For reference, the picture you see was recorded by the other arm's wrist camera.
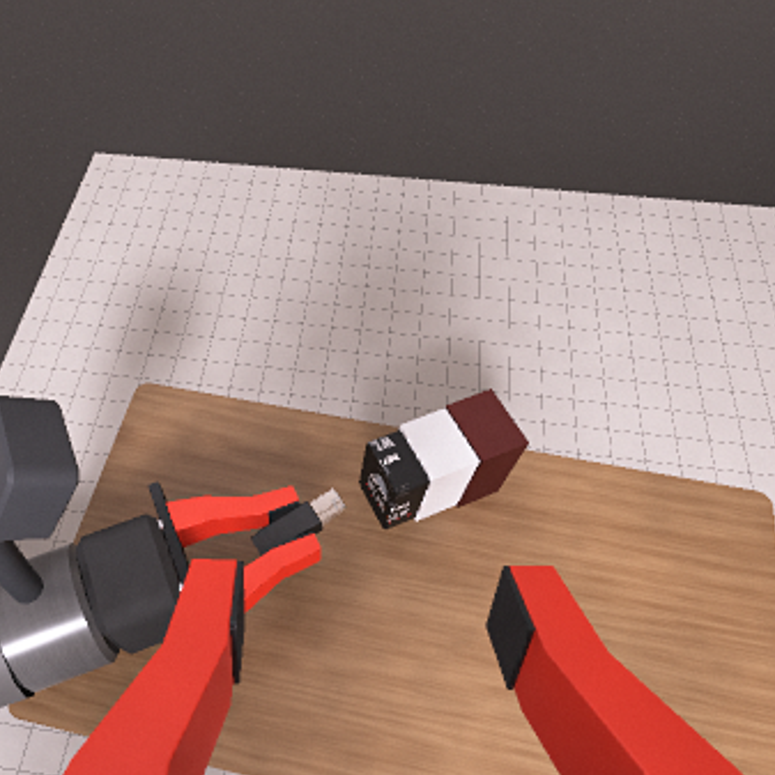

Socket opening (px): (381, 485)
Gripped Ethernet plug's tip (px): (340, 499)
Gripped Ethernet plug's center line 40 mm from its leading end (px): (274, 540)
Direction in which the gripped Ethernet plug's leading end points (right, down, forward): [0.85, -0.53, 0.07]
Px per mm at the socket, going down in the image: 1.9
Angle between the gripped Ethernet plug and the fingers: 13 degrees
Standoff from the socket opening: 24.0 mm
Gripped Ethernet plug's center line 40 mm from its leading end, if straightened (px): (268, 527)
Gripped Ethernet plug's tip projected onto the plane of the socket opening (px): (381, 483)
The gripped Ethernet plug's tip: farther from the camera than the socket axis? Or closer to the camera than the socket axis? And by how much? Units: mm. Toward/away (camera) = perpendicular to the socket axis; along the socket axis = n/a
Unclear from this view: somewhere between 10.0 mm closer and 7.0 mm farther. I'd look again from closer, or from another side.
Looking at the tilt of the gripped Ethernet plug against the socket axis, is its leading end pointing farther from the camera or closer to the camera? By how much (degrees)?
Closer, 6 degrees
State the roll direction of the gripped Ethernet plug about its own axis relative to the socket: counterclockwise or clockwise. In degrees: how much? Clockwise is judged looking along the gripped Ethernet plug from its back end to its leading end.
Unclear from this view: probably between 26 degrees clockwise and 22 degrees counterclockwise. A closer look or another angle would help.
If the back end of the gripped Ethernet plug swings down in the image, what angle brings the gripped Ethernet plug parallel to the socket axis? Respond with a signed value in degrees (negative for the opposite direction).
-11
